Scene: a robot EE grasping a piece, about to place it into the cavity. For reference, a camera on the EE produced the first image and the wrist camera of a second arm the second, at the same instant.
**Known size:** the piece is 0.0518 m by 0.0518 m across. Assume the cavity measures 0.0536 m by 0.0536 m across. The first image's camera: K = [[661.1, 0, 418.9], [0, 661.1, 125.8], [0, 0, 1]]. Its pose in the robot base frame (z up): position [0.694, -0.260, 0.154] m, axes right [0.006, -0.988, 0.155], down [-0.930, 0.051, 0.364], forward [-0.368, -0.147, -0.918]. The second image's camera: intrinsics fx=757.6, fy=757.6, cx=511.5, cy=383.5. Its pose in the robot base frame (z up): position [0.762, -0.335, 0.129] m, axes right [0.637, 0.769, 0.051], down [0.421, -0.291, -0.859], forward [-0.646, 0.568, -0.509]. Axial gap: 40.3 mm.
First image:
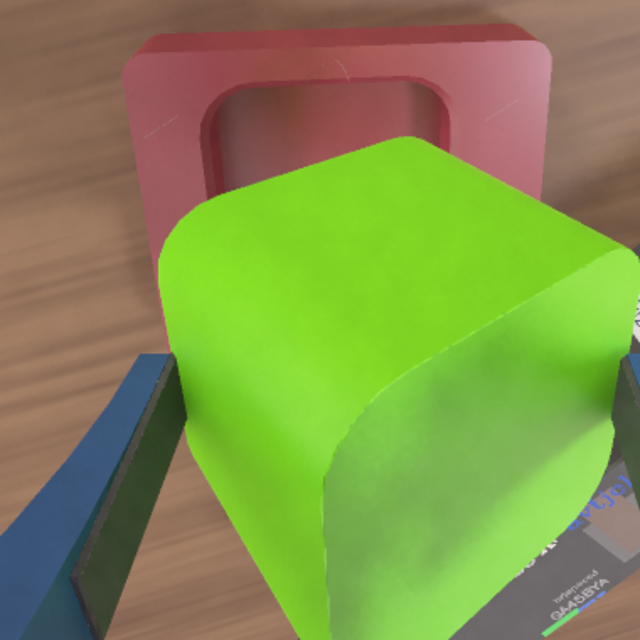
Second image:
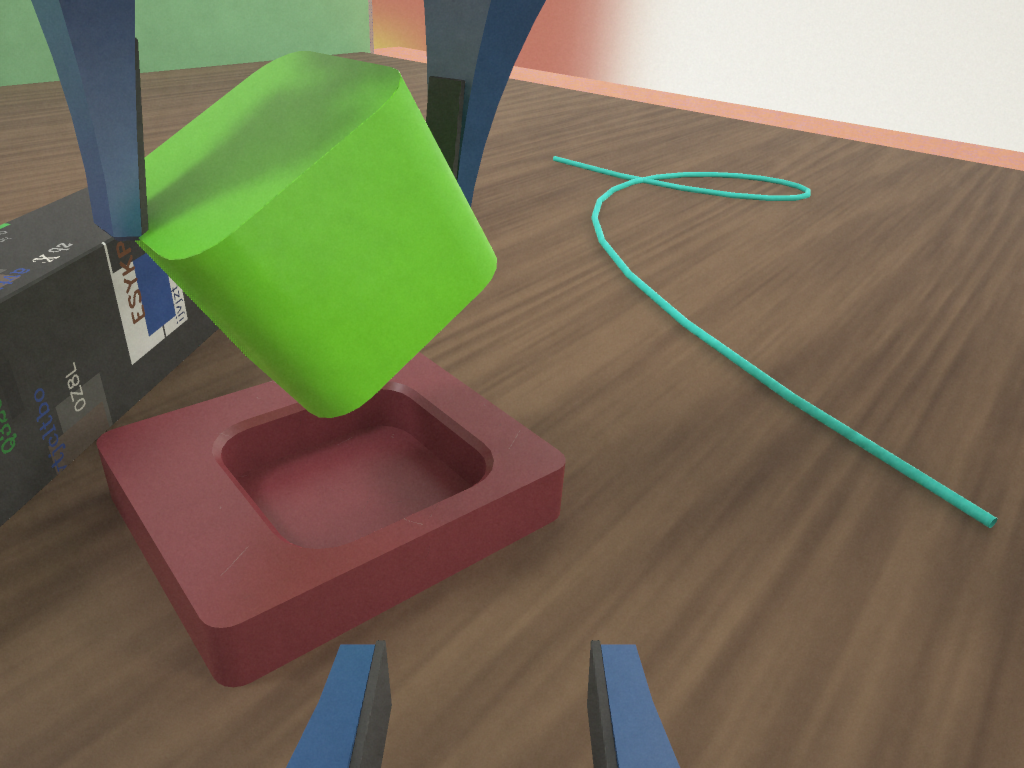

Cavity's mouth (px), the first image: x=336, y=197
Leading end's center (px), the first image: x=322, y=297
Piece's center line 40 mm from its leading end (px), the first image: x=485, y=452
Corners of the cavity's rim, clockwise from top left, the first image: x=202, y=92, x=453, y=81, x=448, y=285, x=228, y=304
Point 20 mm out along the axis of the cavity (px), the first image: x=340, y=243
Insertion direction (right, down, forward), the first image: [-0.16, -0.36, 0.92]
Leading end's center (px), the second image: x=363, y=302
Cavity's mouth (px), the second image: x=353, y=451
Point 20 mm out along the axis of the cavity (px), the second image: x=348, y=382
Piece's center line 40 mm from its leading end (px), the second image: x=255, y=155
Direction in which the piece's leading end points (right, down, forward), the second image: [0.37, 0.61, 0.70]
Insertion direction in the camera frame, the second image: [-0.05, 0.86, 0.51]
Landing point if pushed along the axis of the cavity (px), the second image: x=371, y=449
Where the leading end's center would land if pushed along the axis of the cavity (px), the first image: x=318, y=191

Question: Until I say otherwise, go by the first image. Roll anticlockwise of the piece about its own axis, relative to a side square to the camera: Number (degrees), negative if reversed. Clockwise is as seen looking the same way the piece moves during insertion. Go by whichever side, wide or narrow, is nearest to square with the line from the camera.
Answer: -32

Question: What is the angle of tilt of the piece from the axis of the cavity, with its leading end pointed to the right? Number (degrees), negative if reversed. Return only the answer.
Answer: -30

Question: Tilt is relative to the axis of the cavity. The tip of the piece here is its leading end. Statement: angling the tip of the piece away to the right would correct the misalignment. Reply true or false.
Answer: true

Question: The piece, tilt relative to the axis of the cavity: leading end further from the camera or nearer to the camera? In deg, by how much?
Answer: Nearer, 3 deg

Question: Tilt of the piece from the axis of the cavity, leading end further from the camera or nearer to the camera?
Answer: Nearer

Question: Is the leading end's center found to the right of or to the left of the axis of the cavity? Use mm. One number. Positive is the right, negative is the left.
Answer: -3.9

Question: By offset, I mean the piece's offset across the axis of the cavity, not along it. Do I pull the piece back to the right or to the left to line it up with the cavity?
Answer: right

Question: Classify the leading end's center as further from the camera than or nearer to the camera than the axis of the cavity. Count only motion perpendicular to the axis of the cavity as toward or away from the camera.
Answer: Nearer

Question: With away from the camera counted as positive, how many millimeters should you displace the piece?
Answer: 1.8 mm
